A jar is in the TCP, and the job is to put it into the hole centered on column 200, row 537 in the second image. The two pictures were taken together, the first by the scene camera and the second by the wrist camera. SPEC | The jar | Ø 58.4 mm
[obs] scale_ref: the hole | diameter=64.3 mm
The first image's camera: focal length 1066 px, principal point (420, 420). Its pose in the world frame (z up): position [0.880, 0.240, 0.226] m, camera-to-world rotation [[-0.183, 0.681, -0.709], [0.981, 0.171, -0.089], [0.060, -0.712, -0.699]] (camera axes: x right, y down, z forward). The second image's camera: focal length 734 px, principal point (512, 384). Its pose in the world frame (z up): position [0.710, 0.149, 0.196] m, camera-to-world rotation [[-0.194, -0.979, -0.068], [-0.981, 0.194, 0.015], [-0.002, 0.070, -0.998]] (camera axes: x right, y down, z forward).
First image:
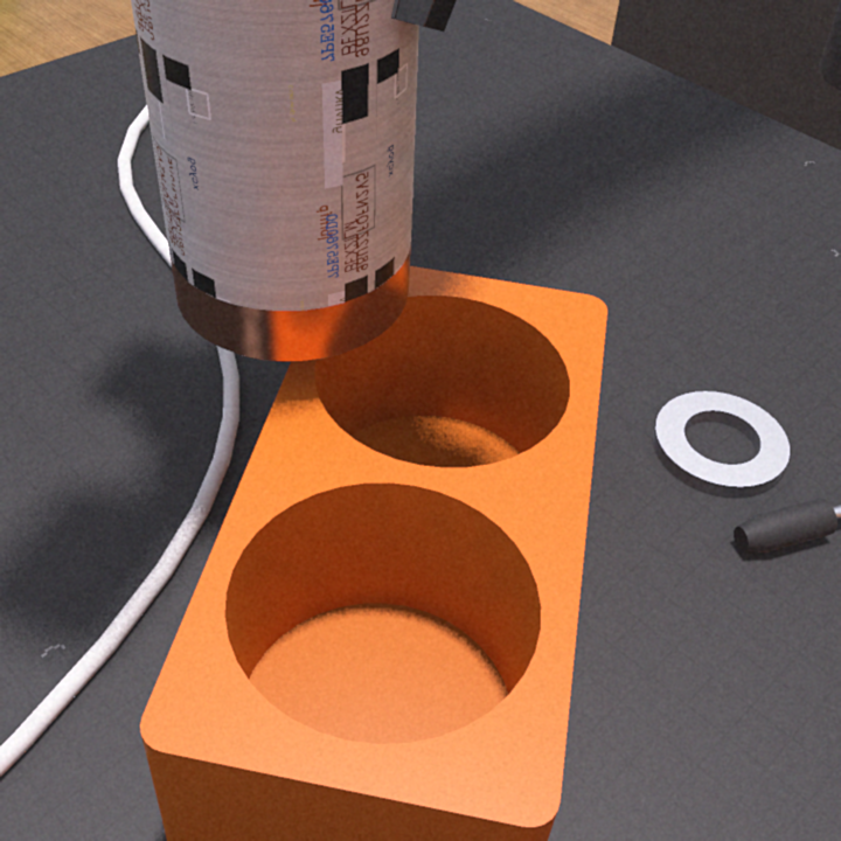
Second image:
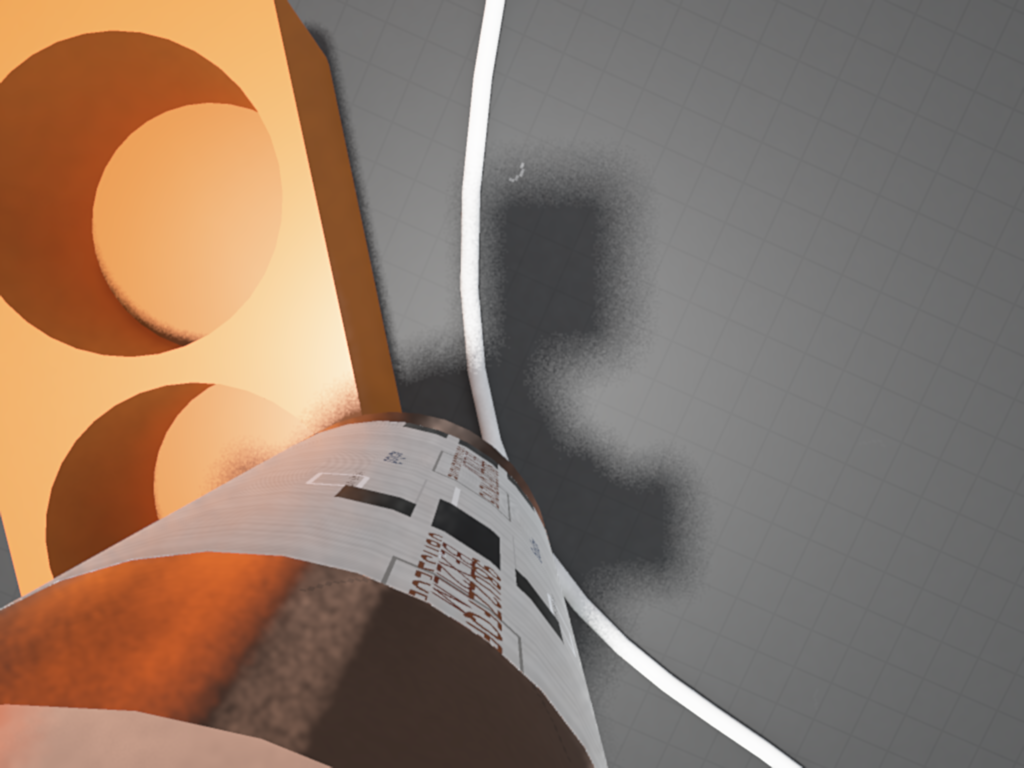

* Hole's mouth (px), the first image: (442, 374)
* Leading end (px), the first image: (293, 291)
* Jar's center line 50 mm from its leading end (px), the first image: (283, 110)
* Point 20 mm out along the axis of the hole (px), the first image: (449, 311)
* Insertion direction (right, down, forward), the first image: [-0.06, 0.71, 0.70]
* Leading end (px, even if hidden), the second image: (397, 561)
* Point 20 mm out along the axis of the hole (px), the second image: (153, 568)
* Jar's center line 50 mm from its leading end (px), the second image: (344, 686)
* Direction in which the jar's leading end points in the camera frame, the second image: [-0.02, -0.07, 1.00]
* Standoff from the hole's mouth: 10.3 mm
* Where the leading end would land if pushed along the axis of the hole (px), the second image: (405, 546)
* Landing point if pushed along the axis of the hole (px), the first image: (294, 323)
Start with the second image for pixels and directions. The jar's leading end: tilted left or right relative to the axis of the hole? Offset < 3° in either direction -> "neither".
neither
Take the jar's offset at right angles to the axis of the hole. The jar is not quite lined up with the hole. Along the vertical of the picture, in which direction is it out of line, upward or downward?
Downward
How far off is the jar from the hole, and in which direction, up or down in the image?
1.8 mm down
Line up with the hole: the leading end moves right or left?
Left
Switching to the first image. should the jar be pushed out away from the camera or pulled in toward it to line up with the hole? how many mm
pulled in toward the camera, 17.8 mm
